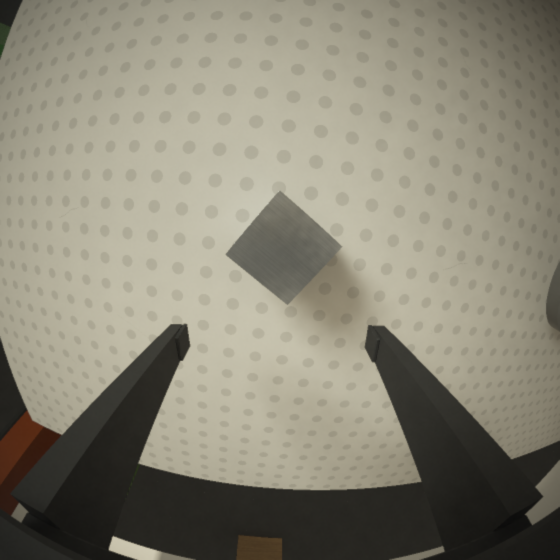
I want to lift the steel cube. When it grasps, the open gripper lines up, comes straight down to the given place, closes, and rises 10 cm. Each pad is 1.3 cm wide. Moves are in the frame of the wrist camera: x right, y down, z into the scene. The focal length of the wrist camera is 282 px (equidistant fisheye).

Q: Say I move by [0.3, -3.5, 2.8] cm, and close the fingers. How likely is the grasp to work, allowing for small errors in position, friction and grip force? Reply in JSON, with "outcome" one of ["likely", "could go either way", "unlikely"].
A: {"outcome": "unlikely"}
